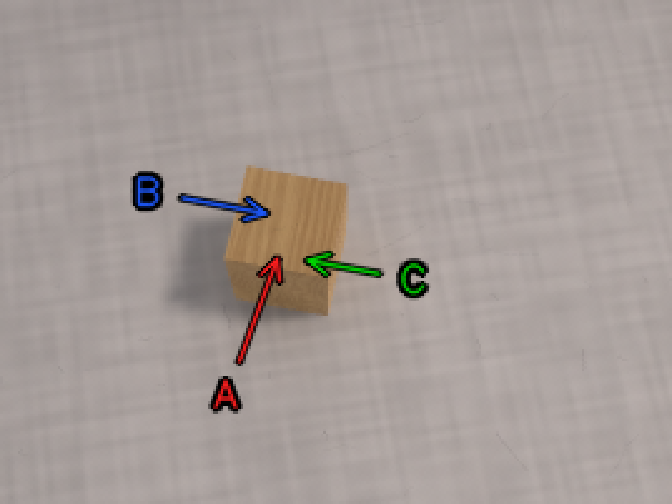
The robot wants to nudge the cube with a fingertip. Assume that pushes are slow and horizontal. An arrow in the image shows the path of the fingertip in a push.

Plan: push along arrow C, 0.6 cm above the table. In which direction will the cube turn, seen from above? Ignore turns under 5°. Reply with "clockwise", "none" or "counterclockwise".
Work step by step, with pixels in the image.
The push goes from (379, 273) to (308, 260).
In the image, it goes mostly left.
The center of mass is at (289, 244). Projected to the push's height, it's at (290, 258).
The push's line passes through the center of mass.
Pushing left, through the center of mass, slides it with almost no turn.
Answer: none
